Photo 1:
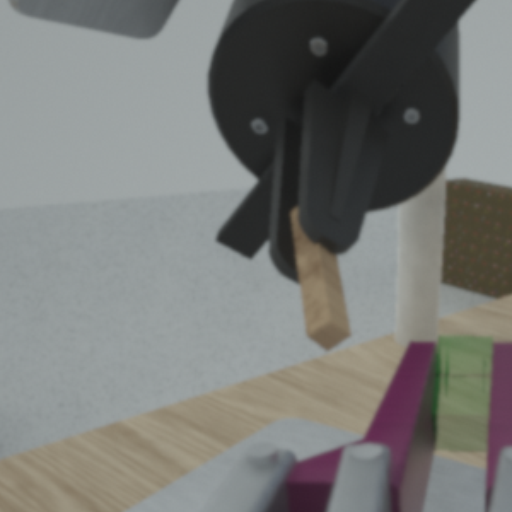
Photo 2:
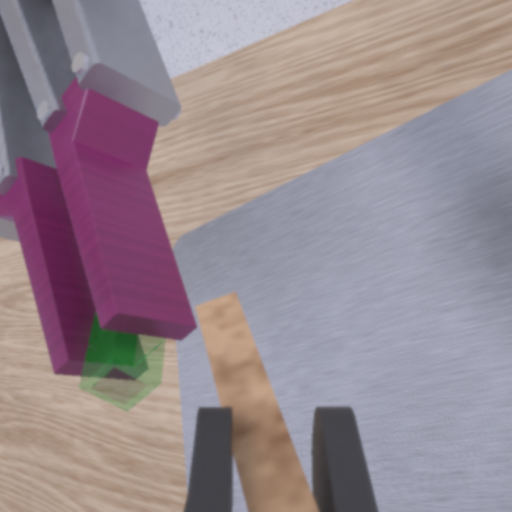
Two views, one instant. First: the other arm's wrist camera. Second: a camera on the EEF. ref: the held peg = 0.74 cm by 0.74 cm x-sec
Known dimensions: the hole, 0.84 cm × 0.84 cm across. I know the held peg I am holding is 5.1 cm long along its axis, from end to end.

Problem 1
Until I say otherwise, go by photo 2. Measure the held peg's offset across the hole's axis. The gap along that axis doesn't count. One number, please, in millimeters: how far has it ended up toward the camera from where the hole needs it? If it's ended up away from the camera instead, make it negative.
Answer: +27 mm
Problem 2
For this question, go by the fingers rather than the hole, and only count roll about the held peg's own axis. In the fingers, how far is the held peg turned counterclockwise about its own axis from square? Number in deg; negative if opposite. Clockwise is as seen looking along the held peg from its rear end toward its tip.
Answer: 16.5
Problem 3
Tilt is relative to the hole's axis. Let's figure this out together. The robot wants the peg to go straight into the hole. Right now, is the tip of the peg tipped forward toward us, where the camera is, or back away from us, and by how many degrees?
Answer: Back away from us, 12.8 degrees.
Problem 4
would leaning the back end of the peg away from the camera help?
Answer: yes
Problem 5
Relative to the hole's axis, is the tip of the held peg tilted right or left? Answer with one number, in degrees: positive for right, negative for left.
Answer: -8.2
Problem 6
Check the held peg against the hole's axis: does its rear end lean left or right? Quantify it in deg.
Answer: Right, 8.2°
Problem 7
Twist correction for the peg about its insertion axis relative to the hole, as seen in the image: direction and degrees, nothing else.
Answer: counterclockwise 32.4°
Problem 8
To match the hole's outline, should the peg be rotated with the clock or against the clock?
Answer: against
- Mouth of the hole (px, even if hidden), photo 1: (466, 353)
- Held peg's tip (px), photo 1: (329, 337)
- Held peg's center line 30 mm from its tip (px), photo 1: (317, 258)
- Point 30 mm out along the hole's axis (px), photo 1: (471, 269)
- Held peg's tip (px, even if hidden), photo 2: (221, 314)
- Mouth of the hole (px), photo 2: (119, 387)
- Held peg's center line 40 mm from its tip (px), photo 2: (275, 483)
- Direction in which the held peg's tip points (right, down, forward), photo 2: [-0.21, -0.51, 0.83]
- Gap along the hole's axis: 0.004 m
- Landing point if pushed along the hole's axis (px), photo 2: (221, 298)
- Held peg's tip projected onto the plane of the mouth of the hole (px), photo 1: (326, 350)
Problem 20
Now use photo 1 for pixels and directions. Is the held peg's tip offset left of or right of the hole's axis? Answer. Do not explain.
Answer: Left
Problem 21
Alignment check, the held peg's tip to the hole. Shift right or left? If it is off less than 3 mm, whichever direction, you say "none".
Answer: Right
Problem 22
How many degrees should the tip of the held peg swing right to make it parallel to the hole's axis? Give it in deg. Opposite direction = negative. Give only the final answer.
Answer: -14.9
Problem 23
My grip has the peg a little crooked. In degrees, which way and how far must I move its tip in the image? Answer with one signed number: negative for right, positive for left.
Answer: 14.9°
